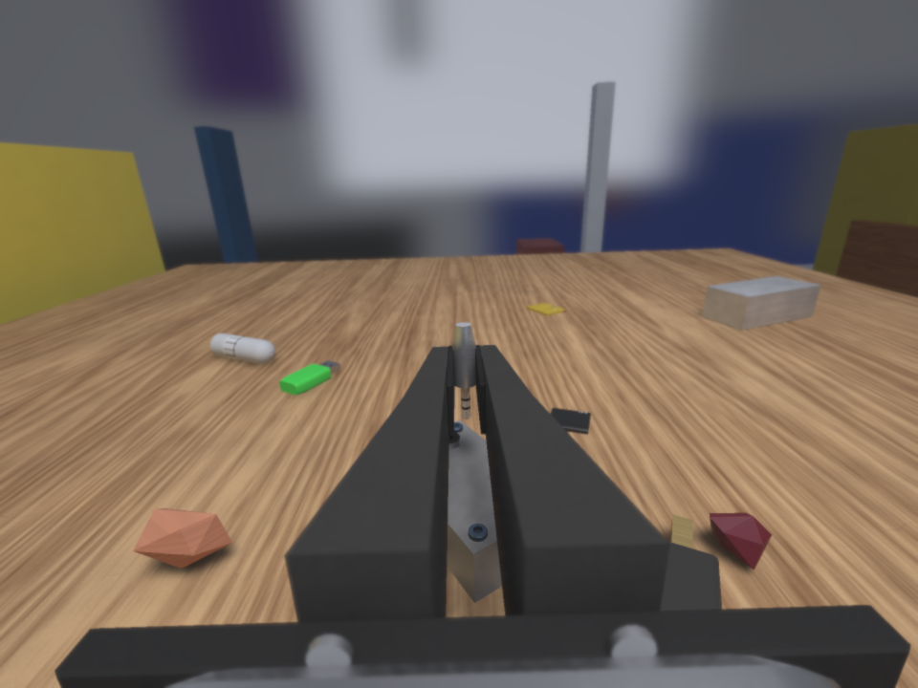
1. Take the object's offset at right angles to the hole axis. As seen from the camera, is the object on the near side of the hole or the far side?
near
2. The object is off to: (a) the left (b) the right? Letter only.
b
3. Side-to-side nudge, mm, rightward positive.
-7.2 mm
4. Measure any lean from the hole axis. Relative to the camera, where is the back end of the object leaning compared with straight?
Away from the camera
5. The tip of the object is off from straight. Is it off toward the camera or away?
toward
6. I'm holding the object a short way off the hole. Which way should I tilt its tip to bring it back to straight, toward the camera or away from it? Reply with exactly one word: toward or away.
away
